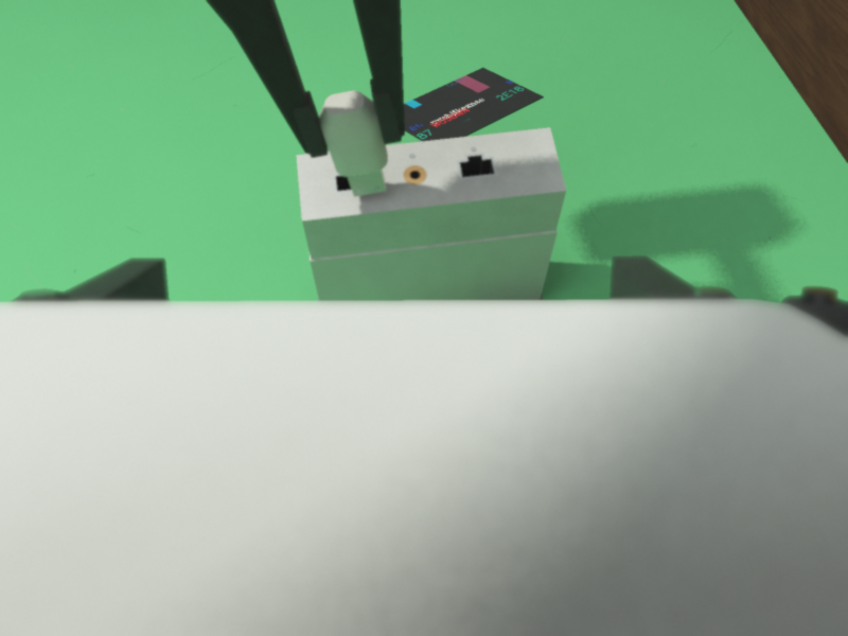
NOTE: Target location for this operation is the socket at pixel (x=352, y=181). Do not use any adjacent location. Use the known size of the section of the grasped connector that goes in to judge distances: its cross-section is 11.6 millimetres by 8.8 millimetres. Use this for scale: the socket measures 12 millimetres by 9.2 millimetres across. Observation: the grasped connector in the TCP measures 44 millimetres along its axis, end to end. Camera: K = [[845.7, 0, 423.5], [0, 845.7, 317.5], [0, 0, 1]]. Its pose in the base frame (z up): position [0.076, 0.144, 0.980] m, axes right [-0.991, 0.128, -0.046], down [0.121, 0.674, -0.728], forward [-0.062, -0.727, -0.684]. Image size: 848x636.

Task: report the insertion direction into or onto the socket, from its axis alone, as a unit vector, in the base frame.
[0.00, -0.35, -0.94]
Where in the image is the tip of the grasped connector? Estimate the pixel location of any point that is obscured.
(369, 187)
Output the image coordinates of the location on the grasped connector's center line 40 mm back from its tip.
(346, 110)
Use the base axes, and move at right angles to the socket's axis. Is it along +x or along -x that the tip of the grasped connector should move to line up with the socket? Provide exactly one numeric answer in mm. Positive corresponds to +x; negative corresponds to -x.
5.7
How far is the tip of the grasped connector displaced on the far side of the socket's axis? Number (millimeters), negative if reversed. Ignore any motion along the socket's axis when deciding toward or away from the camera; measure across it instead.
-5.9
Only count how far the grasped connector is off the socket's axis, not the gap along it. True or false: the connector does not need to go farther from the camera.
False
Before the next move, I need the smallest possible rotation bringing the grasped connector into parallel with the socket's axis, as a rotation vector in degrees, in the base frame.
[-2, -6, 2]
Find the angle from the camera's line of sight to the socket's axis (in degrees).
36.1°
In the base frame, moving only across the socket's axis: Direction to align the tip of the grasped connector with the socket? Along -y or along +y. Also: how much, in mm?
-y, 5.6 mm
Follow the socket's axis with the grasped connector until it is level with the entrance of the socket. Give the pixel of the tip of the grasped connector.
(369, 193)
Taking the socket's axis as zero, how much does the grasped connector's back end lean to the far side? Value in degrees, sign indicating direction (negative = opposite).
1.9
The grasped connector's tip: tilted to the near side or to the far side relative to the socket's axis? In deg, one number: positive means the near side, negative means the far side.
1.9
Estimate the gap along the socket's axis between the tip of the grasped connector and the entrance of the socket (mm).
4.2 mm
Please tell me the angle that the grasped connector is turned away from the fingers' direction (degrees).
0.0°
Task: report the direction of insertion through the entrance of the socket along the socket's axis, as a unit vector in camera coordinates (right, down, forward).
[0.00, 0.45, 0.89]
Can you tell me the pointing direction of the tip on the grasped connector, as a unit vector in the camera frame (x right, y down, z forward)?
[0.12, 0.46, 0.88]
